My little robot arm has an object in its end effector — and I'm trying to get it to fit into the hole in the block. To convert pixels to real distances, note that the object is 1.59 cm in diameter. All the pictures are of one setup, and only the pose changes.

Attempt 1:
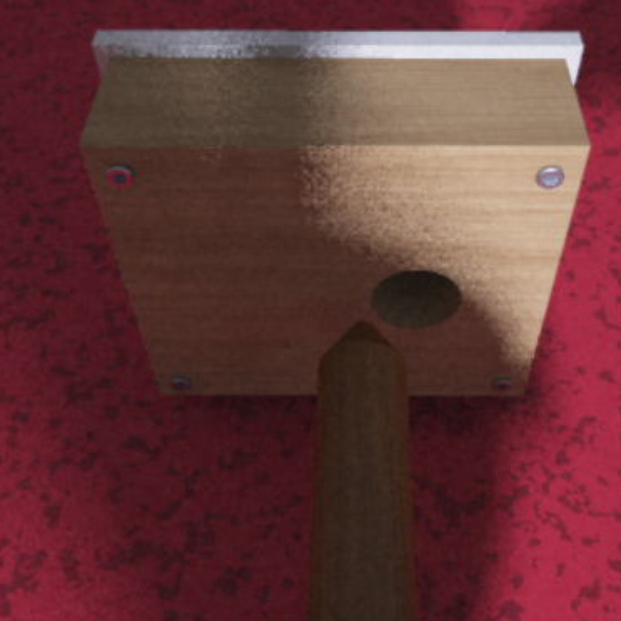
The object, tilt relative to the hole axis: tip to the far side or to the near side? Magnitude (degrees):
0°
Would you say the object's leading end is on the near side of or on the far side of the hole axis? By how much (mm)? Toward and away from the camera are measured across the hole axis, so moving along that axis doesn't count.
1.1 mm to the far side

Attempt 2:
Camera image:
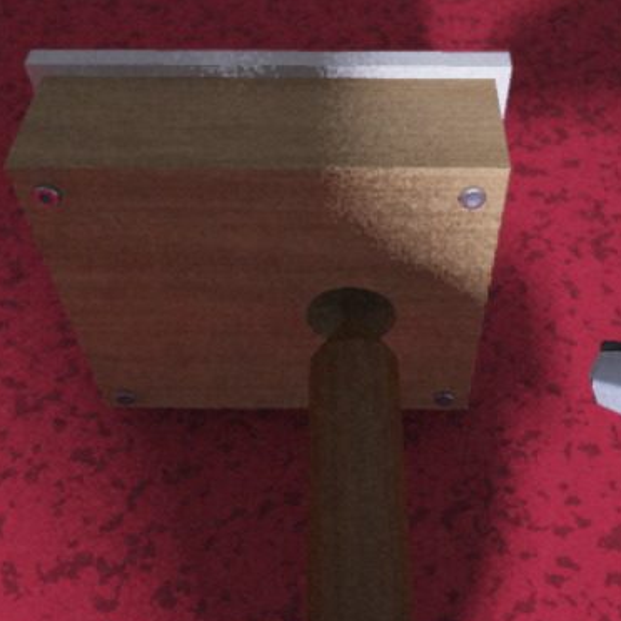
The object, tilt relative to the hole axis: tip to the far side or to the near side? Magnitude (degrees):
1° to the near side
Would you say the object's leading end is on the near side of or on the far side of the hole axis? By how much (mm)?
2.7 mm to the near side

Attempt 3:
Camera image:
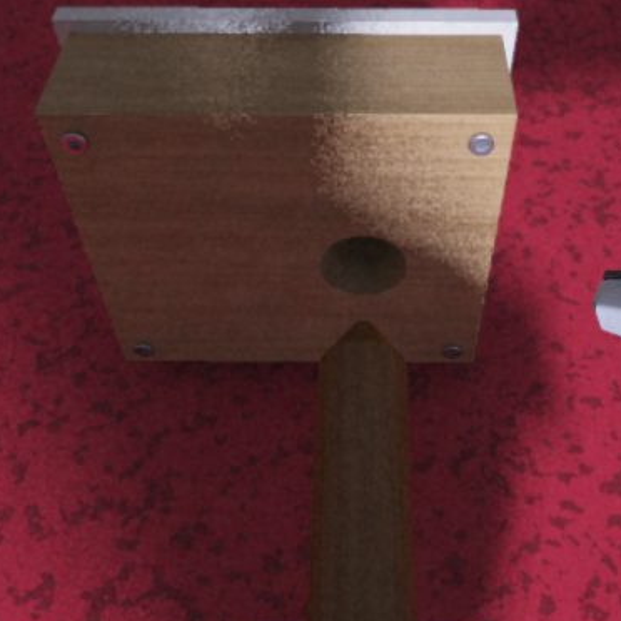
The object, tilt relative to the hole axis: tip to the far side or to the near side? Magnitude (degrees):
0°
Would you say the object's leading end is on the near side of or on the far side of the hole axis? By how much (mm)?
0.0 mm

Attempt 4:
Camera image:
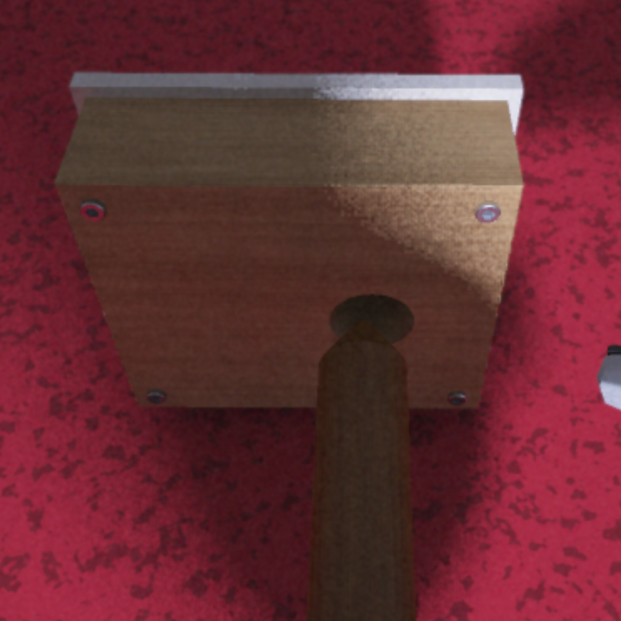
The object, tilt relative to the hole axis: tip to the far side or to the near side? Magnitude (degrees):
0°
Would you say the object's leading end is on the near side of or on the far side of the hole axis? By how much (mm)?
10.3 mm to the near side

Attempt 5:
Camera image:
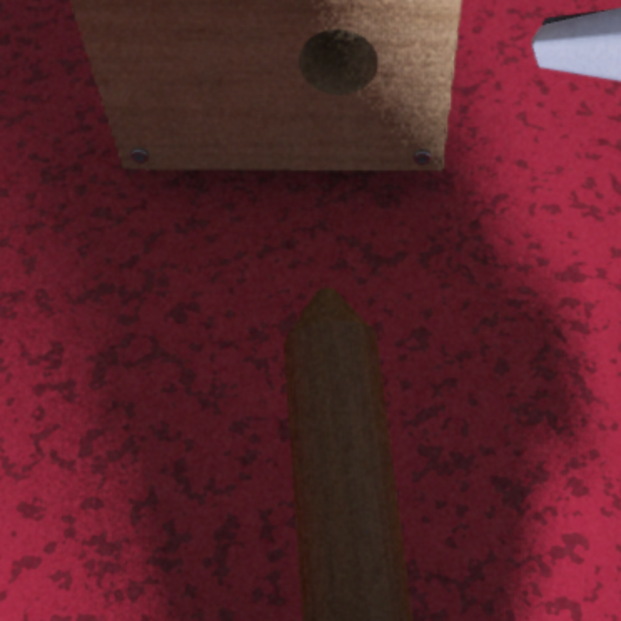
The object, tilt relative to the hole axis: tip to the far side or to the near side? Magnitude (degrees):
8° to the near side
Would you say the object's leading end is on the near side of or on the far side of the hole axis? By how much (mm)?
1.9 mm to the far side

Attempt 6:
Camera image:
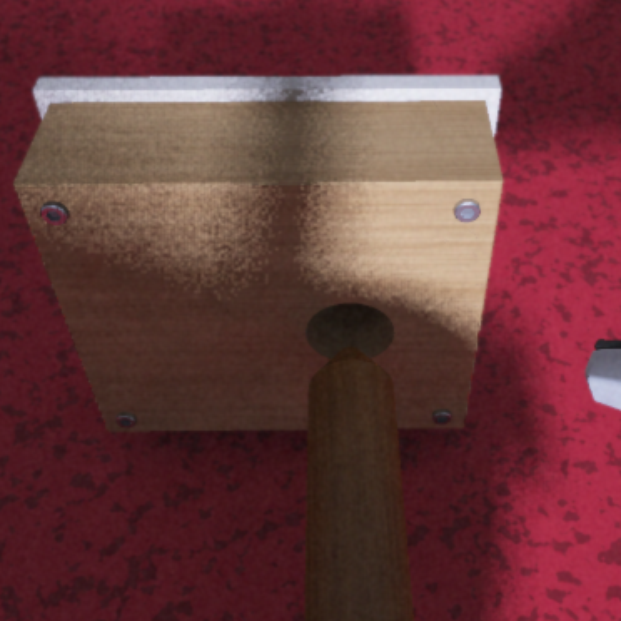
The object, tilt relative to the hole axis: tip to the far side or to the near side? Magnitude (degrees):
4° to the far side
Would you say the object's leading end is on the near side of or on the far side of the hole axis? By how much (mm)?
1.8 mm to the far side

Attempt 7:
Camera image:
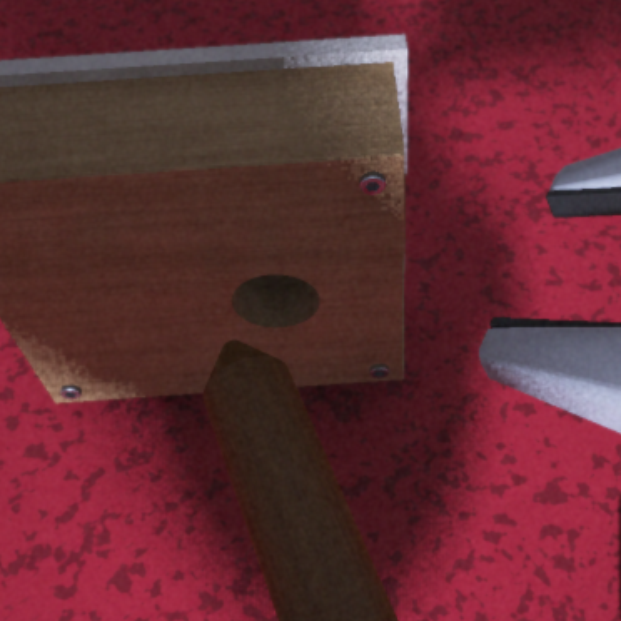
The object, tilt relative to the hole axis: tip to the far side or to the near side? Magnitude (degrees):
6° to the far side
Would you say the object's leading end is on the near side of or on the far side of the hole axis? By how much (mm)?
2.5 mm to the near side

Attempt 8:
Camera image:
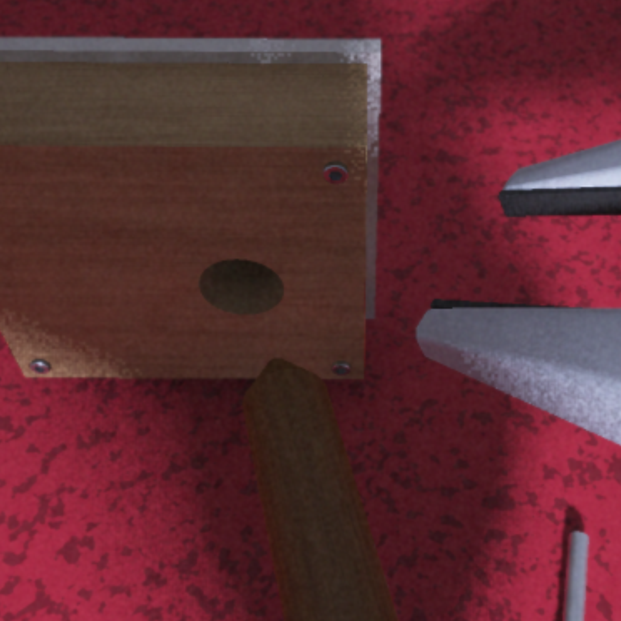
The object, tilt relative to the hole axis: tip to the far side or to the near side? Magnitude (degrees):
12° to the far side
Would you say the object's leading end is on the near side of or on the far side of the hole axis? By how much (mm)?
1.7 mm to the far side
